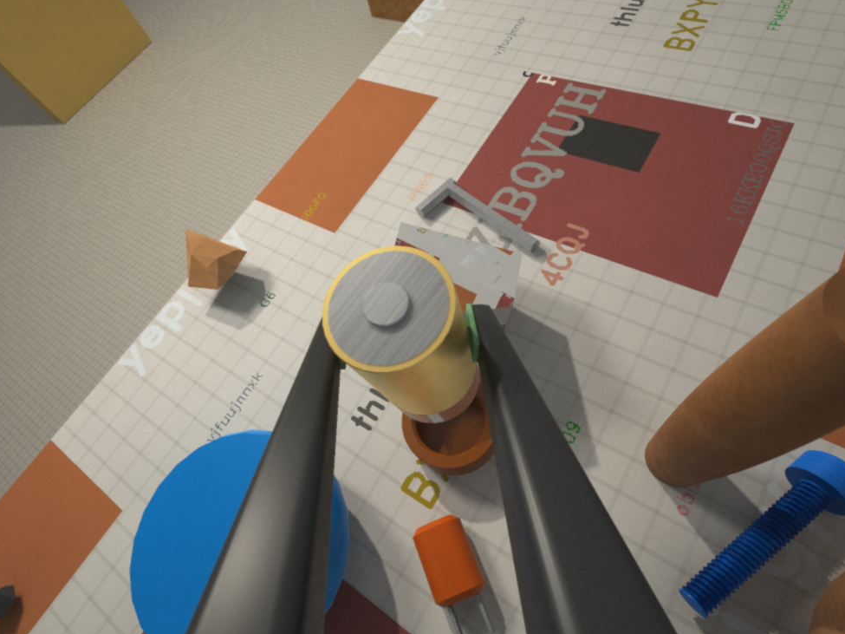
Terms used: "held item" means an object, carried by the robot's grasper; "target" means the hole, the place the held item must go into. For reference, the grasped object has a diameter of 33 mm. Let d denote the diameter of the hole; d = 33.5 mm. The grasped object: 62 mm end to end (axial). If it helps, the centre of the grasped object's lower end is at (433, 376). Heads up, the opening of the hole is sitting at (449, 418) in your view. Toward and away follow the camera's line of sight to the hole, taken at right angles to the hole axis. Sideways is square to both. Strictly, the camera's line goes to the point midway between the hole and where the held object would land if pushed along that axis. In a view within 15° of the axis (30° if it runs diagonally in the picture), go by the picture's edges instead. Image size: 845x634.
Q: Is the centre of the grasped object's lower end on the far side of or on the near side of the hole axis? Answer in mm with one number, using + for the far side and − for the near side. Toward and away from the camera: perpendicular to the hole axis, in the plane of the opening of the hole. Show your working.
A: Lower end at (433, 376), hole at (449, 418)
Gap along the axis ≈ 60.9 mm
Pushed straight in, it lands at (454, 421)
Its miss has a component of 5.3 px to the near side
Scale that way ≈ 2.07 px/mm
Offset = 5.3 / 2.07 = 2.6 mm
Final answer: -2.6

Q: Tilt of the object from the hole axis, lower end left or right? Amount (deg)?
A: right, 3°

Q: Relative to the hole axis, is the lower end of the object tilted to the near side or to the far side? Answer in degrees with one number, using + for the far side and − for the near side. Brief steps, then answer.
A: If it were straight, the object would be seen about 22° from end-on
It's seen about 19° from end-on
Its back end leans 22 - 19 = 3° to the near side, so its lower end points to the far side
Final answer: 3

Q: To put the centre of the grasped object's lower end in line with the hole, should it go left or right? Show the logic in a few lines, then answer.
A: Lower end at (433, 376), hole at (449, 418)
Gap along the axis ≈ 60.9 mm
Pushed straight in, it lands at (454, 421)
Its miss has a component of 3.2 px right
Scale that way ≈ 2.12 px/mm
Offset = 3.2 / 2.12 = 1.5 mm
Final answer: left

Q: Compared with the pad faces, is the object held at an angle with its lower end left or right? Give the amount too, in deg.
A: right, 12°

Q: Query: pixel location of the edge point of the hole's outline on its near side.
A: (464, 450)

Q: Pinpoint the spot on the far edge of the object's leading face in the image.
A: (414, 338)

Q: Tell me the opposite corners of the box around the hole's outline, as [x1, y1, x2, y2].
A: [414, 385, 484, 454]

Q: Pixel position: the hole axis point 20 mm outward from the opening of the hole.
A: (442, 406)

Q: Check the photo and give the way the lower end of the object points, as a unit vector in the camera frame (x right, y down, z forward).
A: [0.23, 0.36, 0.90]

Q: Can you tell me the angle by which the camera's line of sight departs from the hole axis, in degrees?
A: 17°

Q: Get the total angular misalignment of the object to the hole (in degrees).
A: 4°
